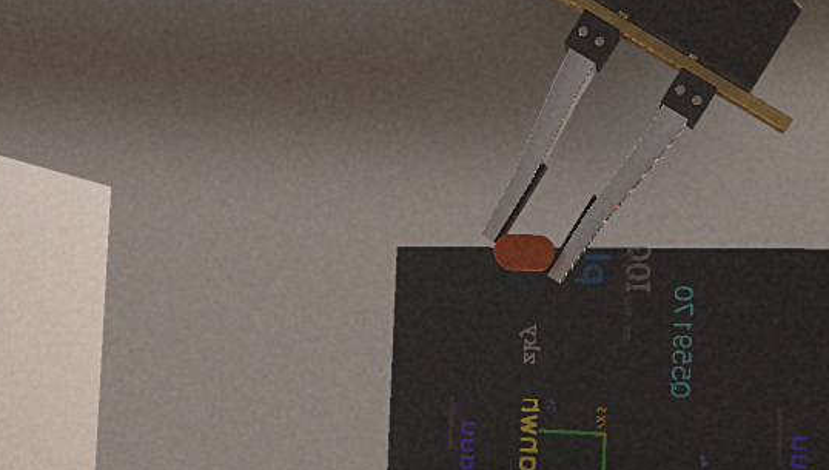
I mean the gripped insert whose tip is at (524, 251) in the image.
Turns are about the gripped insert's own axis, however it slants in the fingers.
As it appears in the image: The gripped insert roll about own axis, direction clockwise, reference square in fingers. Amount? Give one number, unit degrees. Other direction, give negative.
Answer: -30
